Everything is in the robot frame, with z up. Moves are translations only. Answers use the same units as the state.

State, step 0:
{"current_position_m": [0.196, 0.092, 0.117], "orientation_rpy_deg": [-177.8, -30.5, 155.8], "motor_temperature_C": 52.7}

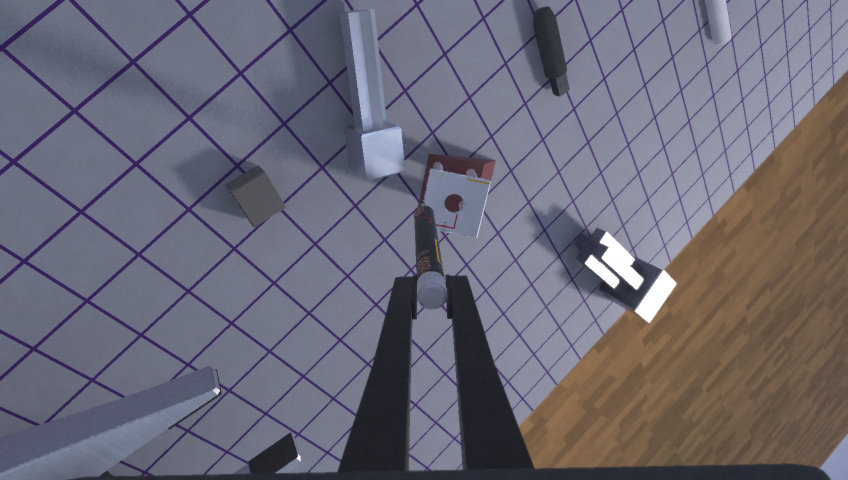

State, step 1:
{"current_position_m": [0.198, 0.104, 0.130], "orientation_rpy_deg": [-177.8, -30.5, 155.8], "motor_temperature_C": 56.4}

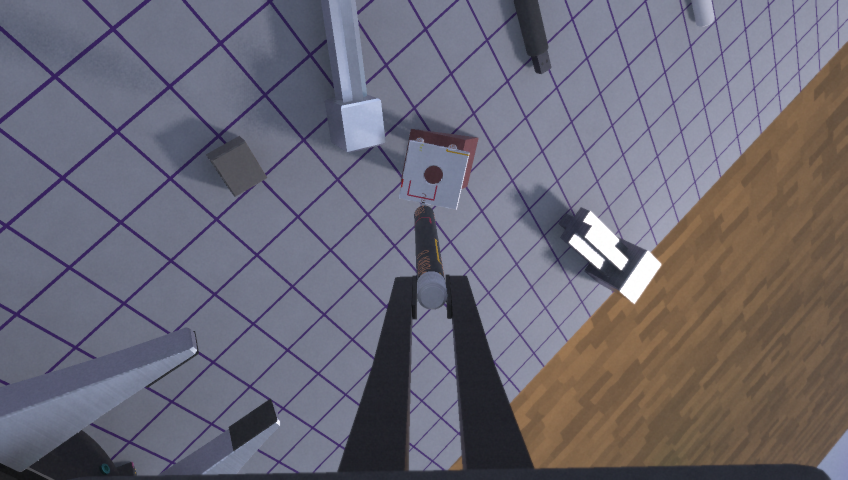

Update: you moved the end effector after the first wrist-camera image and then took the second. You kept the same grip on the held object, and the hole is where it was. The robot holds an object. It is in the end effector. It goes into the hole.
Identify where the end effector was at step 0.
[0.196, 0.092, 0.117]
